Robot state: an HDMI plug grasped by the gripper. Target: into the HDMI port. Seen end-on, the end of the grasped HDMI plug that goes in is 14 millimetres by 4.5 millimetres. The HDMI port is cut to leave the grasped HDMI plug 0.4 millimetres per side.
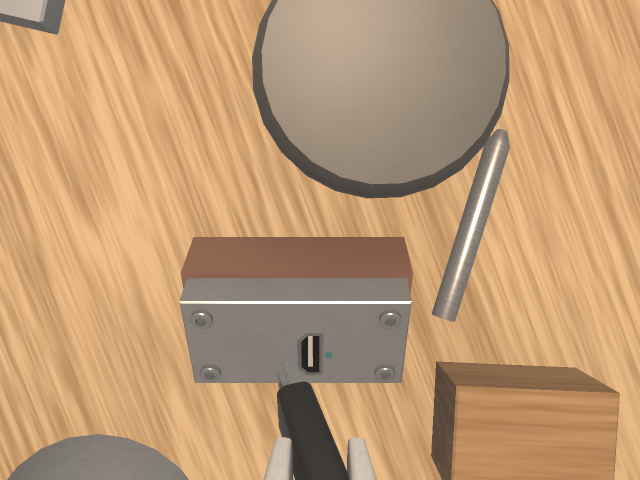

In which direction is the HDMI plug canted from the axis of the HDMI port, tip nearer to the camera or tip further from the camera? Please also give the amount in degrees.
further, 7°
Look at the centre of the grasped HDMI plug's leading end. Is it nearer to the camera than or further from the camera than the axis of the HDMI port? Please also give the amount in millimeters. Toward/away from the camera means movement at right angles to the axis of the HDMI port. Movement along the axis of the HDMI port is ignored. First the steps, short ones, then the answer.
Tip at [286, 382], HDMI port at [310, 354]
Gap along the axis ≈ 12.5 mm
Pushed straight in, it lands at [288, 348]
Its miss has a component of 5.8 px nearer to the camera
Scale that way ≈ 2.51 px/mm
Offset = 5.8 / 2.51 = 2.3 mm
So: nearer, 2.3 mm
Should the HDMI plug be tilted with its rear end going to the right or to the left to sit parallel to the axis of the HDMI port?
left
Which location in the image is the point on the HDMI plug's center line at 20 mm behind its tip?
[306, 439]
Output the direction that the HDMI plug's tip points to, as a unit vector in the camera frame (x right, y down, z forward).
[-0.29, -0.44, 0.85]
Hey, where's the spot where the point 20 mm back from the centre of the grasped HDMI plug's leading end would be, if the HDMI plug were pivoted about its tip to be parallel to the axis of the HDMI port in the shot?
[281, 449]
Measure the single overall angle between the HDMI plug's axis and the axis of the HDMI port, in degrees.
18°
